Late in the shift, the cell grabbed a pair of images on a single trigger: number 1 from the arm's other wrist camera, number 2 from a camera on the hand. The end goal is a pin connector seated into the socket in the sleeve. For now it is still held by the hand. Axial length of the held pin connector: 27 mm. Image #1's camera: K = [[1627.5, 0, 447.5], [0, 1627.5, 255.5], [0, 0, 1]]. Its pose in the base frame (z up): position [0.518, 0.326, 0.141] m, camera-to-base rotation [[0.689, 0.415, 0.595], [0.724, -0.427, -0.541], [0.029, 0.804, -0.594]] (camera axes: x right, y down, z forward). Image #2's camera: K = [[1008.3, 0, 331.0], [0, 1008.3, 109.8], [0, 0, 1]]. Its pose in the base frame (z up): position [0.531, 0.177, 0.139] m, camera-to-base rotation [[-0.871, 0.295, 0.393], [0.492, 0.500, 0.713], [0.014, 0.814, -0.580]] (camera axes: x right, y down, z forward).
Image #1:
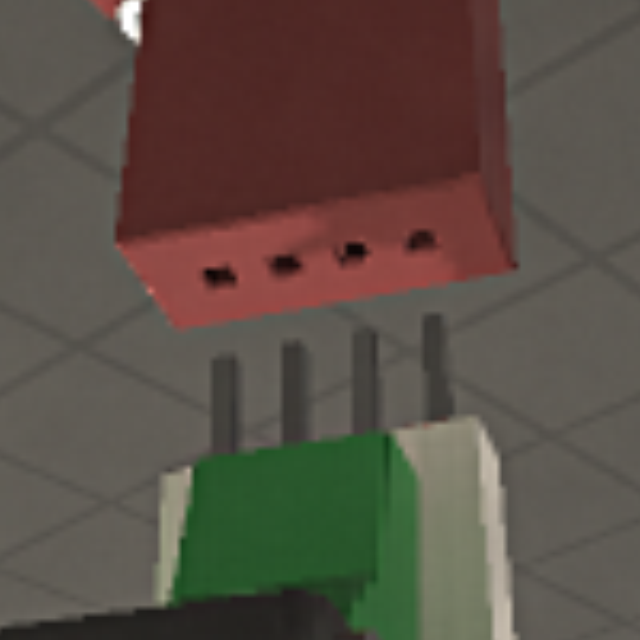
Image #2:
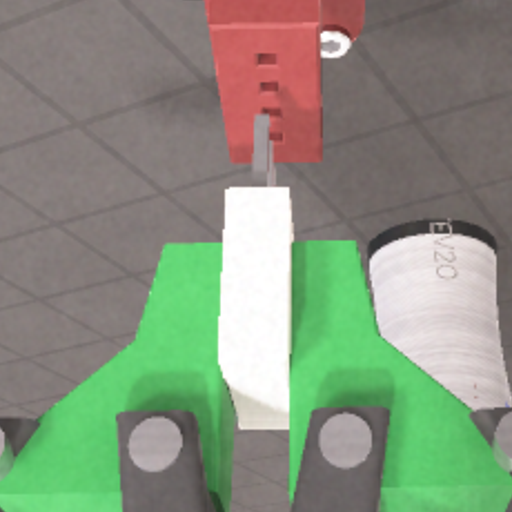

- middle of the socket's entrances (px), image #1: [319, 260]
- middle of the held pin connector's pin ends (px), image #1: [329, 340]
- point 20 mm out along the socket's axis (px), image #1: [313, 508]
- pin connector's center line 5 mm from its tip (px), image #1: [330, 401]
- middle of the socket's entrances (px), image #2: [270, 101]
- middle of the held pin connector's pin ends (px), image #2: [267, 156]
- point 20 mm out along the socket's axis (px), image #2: [266, 258]
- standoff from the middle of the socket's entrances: 7 mm
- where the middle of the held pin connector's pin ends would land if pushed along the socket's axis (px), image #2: [268, 105]
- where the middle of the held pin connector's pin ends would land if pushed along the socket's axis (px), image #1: [330, 261]

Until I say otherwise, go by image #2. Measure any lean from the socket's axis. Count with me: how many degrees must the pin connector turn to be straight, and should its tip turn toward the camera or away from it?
2 degrees, away from the camera.

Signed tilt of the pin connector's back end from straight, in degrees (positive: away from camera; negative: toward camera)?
+2°

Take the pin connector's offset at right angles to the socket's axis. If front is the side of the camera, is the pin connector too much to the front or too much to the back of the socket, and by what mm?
Too much to the back, 1 mm.

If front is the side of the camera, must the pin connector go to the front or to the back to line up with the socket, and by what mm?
To the front, 1 mm.

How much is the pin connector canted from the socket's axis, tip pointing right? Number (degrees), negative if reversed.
0
